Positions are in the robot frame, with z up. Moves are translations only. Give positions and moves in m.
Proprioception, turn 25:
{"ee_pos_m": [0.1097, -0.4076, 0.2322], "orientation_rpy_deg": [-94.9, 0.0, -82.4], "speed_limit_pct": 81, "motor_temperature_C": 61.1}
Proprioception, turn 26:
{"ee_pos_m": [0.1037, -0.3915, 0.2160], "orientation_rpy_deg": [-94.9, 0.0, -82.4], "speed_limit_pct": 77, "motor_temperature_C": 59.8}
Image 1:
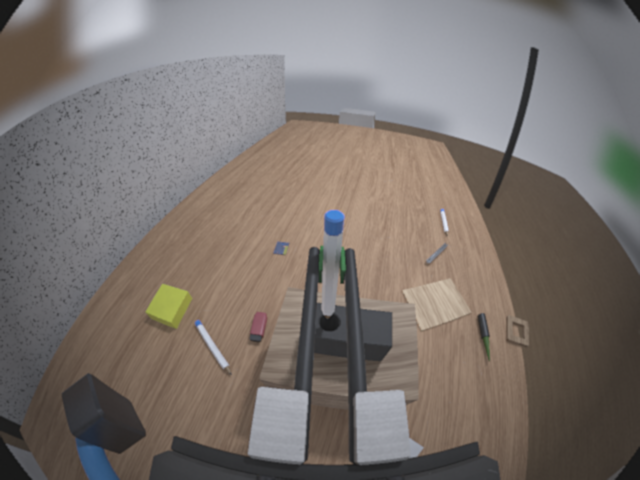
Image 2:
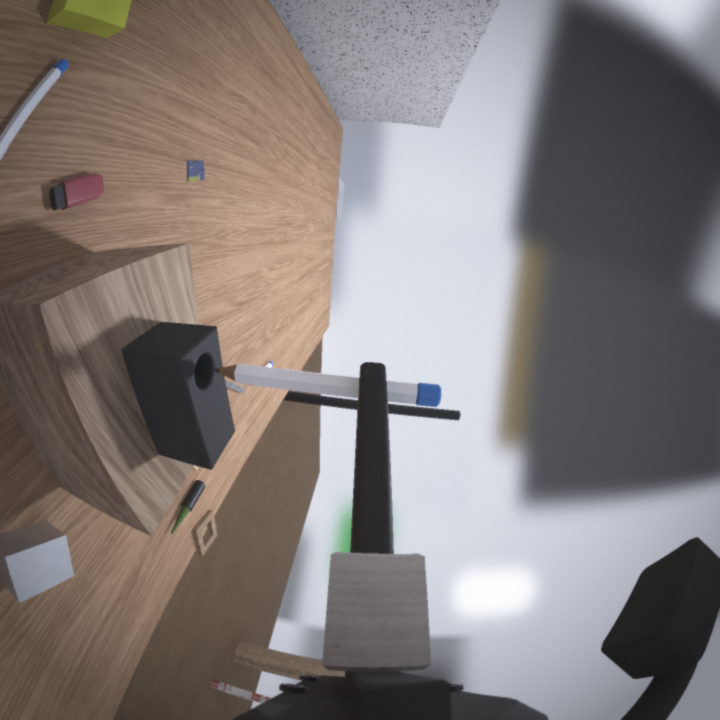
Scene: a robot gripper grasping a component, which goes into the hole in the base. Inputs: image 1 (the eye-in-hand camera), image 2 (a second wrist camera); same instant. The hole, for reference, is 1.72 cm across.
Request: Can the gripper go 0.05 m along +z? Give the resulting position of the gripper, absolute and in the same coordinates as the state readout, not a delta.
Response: [0.1037, -0.3915, 0.2660]

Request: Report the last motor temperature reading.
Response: 59.8 C
